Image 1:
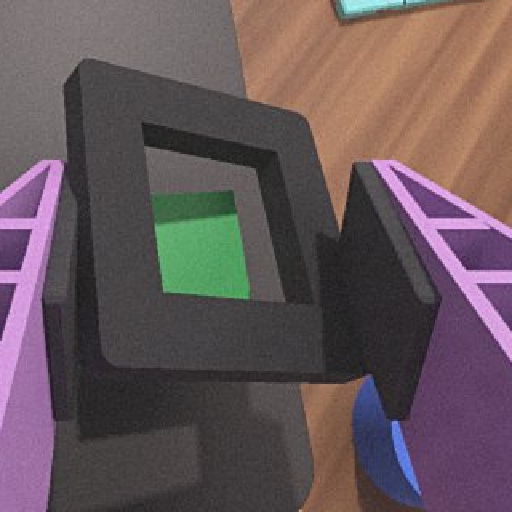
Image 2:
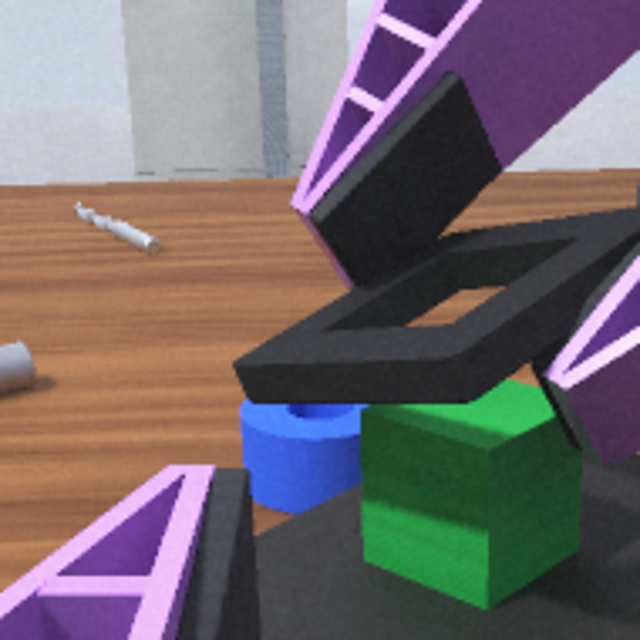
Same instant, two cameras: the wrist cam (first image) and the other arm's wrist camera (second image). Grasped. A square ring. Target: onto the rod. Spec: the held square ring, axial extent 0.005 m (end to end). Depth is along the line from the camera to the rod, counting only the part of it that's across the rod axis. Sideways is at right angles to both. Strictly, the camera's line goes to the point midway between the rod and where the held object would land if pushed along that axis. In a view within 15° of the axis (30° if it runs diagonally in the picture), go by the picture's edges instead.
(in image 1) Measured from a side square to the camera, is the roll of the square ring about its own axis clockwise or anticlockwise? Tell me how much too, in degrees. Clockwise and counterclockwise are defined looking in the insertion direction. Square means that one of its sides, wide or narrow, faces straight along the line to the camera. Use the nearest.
34.8 degrees clockwise
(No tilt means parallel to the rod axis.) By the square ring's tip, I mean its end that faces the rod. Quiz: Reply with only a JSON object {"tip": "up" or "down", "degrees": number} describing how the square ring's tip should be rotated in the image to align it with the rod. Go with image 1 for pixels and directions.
{"tip": "up", "degrees": 2.7}
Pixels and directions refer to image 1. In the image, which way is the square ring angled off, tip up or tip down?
Tip down
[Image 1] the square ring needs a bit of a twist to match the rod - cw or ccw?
ccw
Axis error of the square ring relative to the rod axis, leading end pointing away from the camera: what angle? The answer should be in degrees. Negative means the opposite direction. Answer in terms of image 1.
-20.2
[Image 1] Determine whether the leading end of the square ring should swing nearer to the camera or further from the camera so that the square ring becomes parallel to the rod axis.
further
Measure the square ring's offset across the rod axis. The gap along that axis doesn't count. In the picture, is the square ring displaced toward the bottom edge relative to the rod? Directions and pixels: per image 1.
No
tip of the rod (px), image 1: (182, 257)
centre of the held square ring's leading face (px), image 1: (204, 229)
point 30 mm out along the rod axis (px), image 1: (271, 205)
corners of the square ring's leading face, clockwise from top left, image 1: (61, 77), (285, 131), (351, 384), (79, 380)
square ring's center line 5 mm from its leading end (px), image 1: (227, 212)
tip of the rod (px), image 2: (473, 404)
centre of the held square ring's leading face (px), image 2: (464, 325)
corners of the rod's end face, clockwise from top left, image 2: (359, 409), (459, 365), (585, 400), (489, 450)
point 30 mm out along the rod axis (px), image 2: (475, 149)
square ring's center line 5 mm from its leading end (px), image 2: (448, 285)
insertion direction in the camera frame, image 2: [0.01, 0.93, 0.37]
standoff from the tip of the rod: 10.3 mm
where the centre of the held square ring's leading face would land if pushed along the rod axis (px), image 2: (463, 409)
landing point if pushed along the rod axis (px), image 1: (180, 244)
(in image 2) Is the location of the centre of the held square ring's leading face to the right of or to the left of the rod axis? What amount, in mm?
1.1 mm left
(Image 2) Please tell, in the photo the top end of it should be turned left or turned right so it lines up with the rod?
right
